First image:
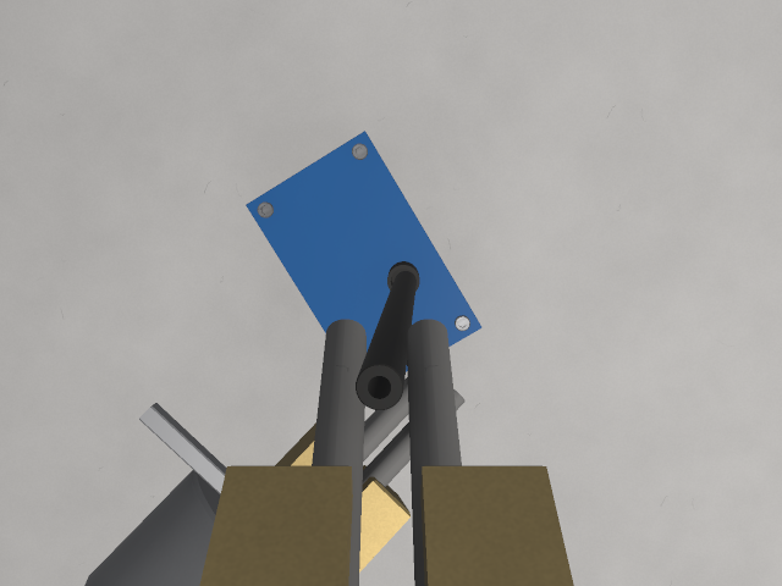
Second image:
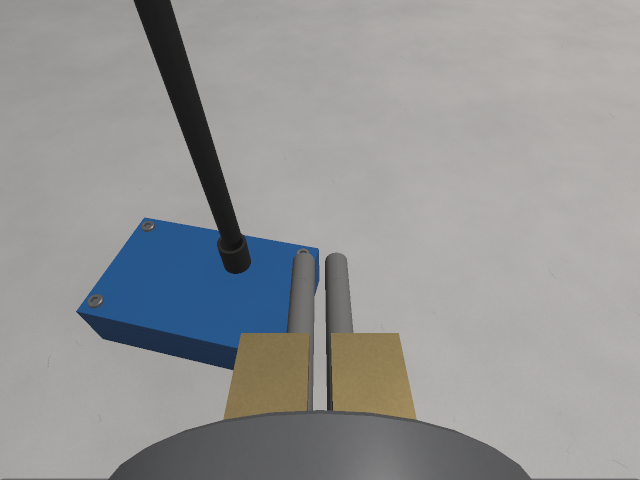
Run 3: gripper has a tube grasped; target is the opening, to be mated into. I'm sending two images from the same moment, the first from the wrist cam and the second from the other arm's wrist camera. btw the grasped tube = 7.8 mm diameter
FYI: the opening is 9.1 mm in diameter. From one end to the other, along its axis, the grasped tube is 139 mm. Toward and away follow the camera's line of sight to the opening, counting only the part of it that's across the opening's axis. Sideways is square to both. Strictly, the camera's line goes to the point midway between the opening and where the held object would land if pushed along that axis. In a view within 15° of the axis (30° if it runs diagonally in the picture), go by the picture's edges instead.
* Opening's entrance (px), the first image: (403, 281)
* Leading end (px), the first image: (405, 281)
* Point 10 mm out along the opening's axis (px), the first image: (403, 284)
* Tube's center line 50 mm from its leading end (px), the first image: (400, 303)
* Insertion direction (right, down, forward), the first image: [0.03, -0.14, 0.99]
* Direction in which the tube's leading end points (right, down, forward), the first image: [0.06, -0.14, 0.99]
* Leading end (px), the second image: (231, 236)
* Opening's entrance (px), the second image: (231, 242)
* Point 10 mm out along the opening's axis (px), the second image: (226, 225)
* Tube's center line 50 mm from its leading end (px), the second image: (195, 129)
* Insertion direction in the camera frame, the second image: [0.02, 0.65, 0.76]
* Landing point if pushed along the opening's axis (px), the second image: (232, 241)
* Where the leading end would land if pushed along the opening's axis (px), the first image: (405, 281)

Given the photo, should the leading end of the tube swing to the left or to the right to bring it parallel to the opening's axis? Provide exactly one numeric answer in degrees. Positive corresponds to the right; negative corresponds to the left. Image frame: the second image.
-2

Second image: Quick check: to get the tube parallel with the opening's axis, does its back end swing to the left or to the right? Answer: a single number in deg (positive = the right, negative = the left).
2

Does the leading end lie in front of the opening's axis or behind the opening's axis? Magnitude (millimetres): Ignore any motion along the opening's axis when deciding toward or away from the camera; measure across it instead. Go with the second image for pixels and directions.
Behind, 0.4 mm

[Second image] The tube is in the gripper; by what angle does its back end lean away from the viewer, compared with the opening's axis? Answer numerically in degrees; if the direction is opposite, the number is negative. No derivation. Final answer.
-1

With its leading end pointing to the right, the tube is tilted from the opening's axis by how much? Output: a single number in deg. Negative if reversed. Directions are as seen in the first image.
2

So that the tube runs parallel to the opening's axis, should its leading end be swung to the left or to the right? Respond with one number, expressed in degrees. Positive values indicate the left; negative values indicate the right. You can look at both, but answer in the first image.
2

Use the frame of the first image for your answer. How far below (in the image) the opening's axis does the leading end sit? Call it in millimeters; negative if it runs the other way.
-0.1

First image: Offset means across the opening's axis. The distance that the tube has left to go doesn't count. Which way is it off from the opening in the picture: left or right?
Right
